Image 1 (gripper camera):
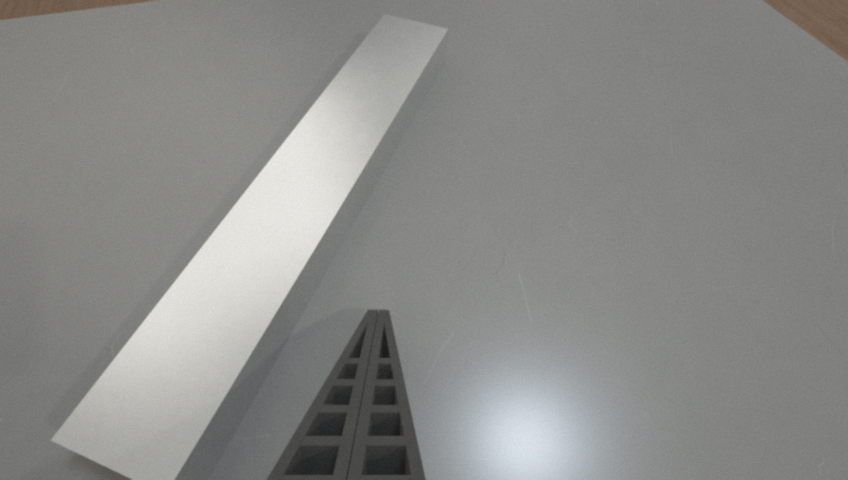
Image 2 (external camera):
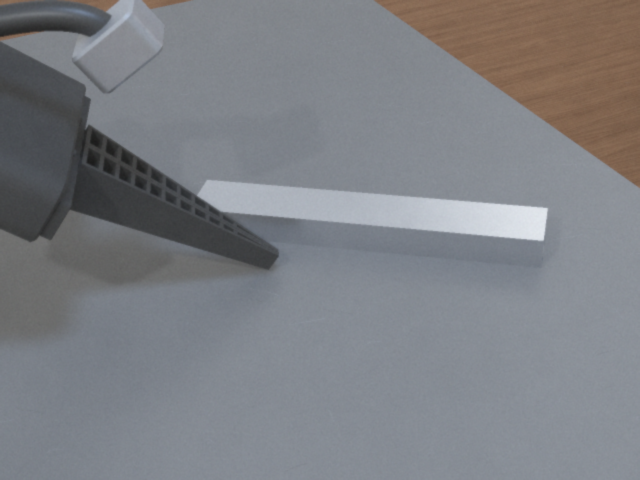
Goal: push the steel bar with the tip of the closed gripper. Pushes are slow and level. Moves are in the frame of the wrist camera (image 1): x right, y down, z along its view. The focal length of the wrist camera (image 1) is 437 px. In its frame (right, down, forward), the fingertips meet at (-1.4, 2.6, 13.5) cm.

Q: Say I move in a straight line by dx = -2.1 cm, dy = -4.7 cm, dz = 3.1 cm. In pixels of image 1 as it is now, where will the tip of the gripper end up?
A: (330, 185)

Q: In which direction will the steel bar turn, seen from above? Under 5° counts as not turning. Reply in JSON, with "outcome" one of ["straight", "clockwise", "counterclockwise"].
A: {"outcome": "straight"}

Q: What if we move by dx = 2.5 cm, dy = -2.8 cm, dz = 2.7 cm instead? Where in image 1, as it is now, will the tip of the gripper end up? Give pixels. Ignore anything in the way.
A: (453, 236)

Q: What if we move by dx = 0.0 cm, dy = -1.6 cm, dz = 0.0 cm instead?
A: (378, 272)
